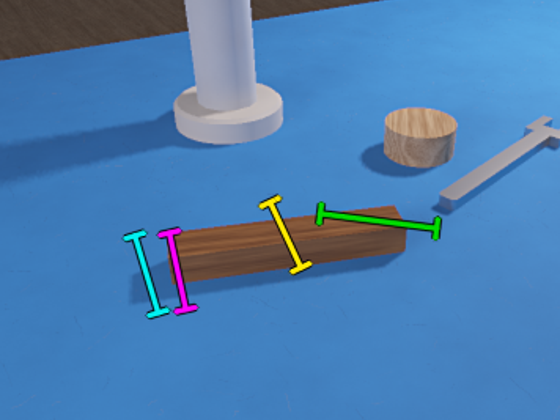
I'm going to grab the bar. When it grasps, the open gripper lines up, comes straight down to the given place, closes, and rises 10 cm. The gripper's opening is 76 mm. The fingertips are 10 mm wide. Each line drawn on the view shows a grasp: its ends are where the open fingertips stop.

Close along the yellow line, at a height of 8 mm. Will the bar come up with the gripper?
Yes
